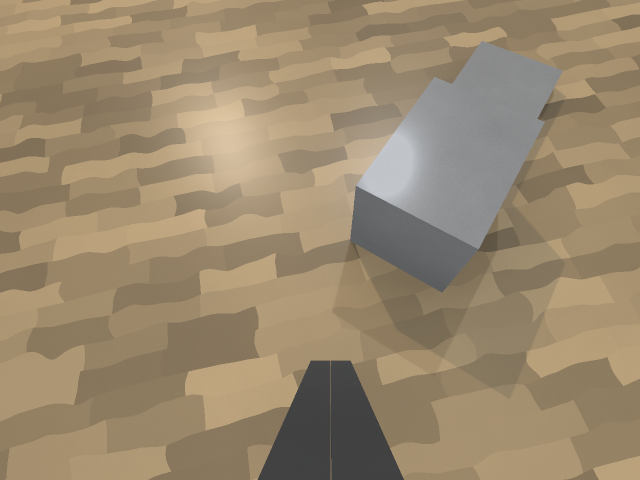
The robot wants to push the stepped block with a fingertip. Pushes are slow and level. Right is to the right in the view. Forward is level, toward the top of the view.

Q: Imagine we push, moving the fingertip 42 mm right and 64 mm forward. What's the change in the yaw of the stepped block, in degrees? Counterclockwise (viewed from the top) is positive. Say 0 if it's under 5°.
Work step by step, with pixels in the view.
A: The push goes from (330, 366) to (429, 204).
In the view, it goes mostly up.
The center of mass is at (452, 165). Projected to the push's height, it's at (450, 169).
The push's line passes through the center of mass.
Pushing up, through the center of mass, slides it with almost no turn.
Answer: 0

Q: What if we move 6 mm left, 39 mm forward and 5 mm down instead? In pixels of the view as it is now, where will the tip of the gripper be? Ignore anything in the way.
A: (313, 267)

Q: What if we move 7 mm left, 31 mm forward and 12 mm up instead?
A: (310, 270)

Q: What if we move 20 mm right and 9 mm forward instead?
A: (387, 339)
